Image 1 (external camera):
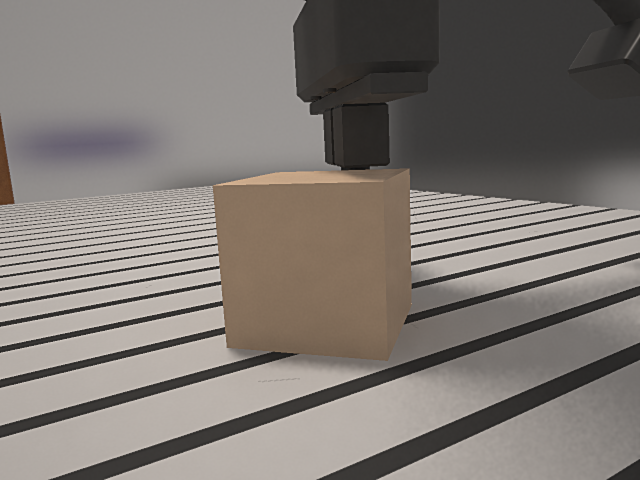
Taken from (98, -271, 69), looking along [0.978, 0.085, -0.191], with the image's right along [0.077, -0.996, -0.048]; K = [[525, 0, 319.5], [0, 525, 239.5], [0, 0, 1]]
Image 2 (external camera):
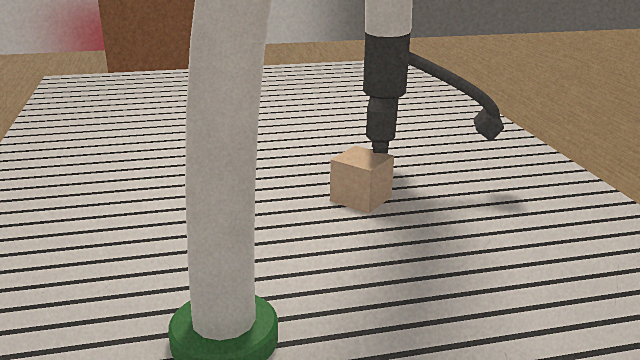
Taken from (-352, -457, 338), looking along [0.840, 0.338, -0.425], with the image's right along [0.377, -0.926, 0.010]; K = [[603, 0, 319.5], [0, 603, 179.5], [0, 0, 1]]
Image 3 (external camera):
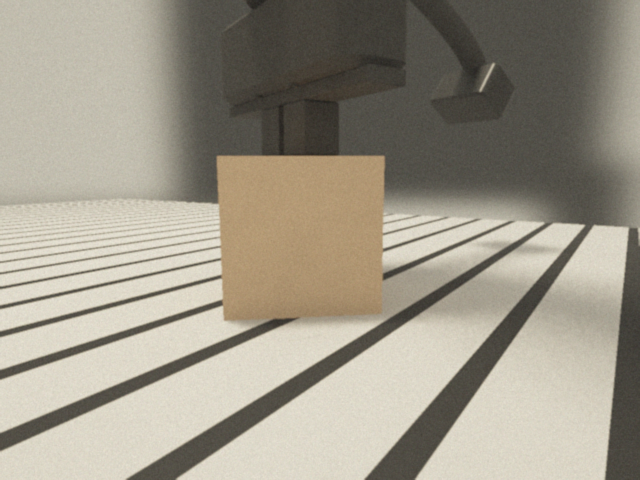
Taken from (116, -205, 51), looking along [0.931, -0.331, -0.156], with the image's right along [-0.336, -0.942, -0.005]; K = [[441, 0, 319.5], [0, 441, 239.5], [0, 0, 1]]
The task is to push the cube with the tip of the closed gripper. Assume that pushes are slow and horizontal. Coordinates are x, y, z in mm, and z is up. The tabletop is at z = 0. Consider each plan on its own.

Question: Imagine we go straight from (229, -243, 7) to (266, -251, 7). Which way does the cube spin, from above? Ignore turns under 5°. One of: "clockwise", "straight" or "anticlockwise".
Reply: straight

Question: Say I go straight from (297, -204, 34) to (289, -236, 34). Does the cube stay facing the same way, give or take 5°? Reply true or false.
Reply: true

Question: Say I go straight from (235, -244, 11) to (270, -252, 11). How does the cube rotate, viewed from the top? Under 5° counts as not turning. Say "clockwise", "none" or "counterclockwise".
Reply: none

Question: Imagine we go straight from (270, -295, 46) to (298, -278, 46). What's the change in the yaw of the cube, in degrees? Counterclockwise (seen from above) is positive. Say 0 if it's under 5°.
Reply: 24

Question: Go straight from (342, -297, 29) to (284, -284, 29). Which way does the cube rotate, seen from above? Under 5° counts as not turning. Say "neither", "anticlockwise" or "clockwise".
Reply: clockwise

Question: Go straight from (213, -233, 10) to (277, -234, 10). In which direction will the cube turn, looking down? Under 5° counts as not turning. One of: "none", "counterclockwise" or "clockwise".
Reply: clockwise
